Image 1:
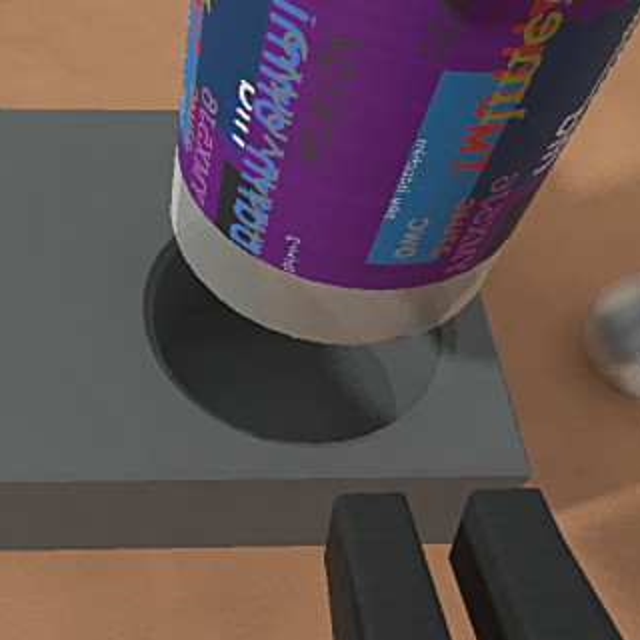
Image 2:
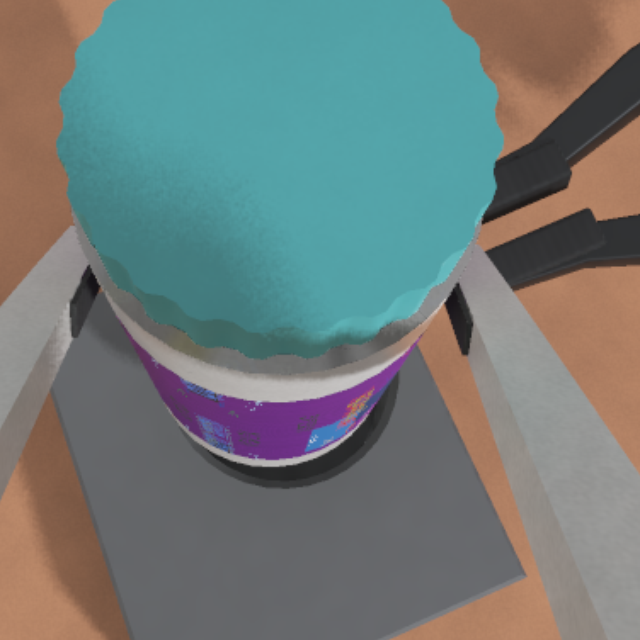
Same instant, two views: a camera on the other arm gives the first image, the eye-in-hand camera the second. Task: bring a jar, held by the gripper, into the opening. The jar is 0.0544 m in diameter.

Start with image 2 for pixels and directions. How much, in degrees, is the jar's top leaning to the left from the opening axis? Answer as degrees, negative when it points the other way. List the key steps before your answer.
Leading end at (269, 350)
50 mm back along its center line: (273, 283)
If it were straight, that would be at (273, 283)
The difference has a component of 0.0 px to the right
At about 5.52 px/mm, that's 0.0 / 5.52 = 0.0 mm
Its top leans asin(0.0 / 50) = 0° that way
=> 0

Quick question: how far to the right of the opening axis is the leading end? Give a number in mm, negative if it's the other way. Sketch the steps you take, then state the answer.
Leading end at (269, 350), opening at (282, 368)
Gap along the axis ≈ 19.6 mm
Pushed straight in, it lands at (269, 368)
Its miss has a component of 13.2 px to the left
Scale that way ≈ 3.91 px/mm
Offset = 13.2 / 3.91 = 3.4 mm
=> -3.4
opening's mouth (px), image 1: (299, 311)
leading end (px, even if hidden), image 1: (328, 223)
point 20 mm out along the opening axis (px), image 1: (324, 235)
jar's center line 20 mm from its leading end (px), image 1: (360, 125)
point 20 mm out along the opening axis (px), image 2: (284, 349)
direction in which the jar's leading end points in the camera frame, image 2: [-0.02, 0.34, 0.94]
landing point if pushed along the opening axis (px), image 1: (303, 298)
